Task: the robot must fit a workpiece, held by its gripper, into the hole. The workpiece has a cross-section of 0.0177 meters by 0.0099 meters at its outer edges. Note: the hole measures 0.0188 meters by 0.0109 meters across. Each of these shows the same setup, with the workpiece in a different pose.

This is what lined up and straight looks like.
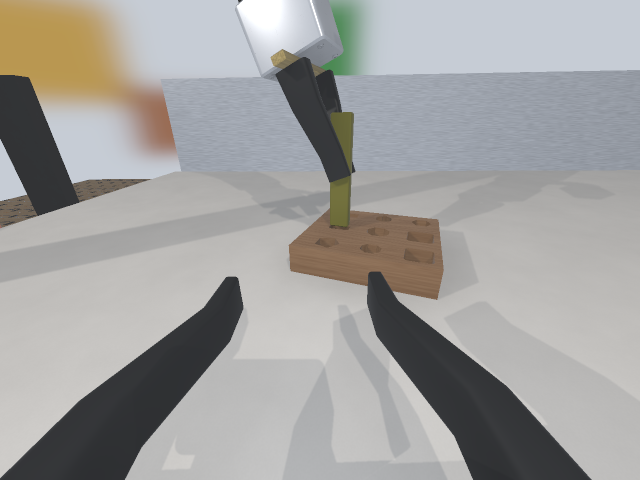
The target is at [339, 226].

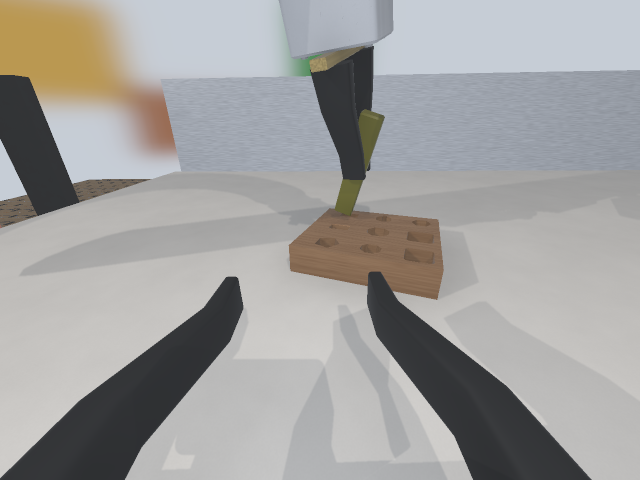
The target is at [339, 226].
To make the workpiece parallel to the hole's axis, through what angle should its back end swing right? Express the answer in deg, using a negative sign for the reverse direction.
-12
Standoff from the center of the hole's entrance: 10 mm

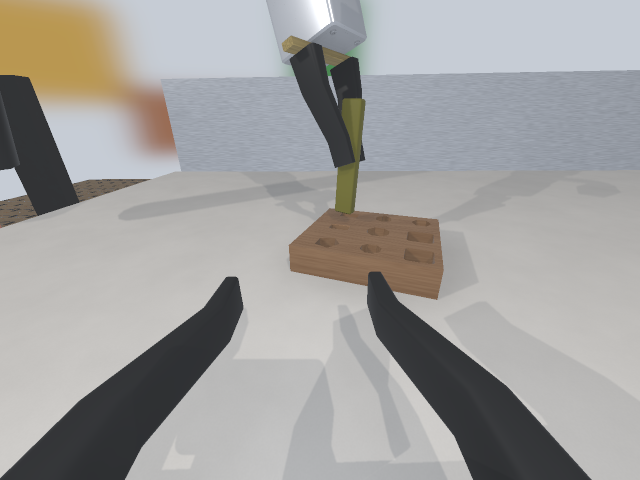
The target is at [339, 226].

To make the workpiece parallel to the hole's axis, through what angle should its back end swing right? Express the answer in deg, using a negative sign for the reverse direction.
-3
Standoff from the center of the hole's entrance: 12 mm

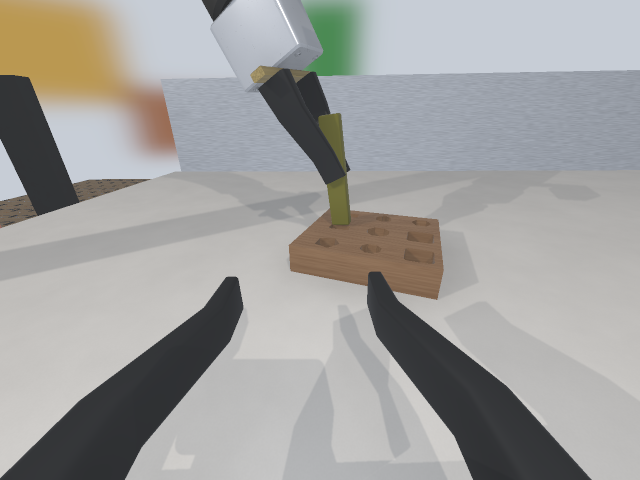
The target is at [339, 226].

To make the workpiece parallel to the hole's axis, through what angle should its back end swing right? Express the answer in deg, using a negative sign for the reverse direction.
7
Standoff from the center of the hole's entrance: 2 mm

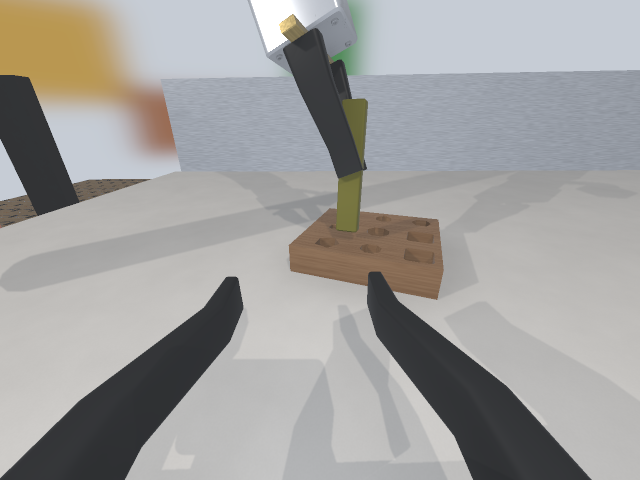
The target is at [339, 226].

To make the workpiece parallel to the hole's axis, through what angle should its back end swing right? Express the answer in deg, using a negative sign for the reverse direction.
-1
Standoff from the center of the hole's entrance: 10 mm

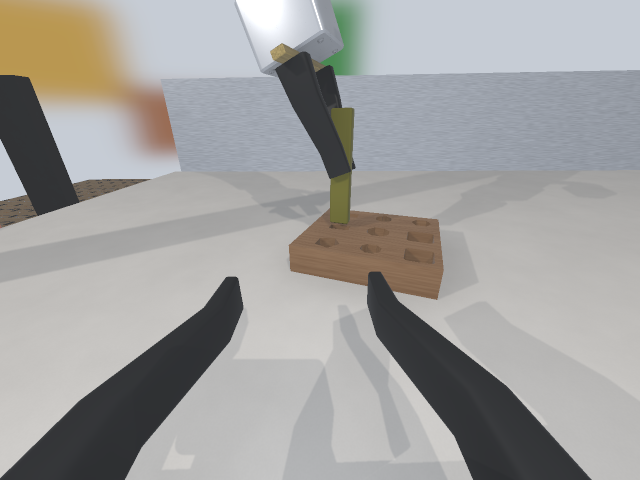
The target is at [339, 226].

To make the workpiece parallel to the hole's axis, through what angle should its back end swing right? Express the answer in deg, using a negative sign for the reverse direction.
0
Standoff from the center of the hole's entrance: 5 mm
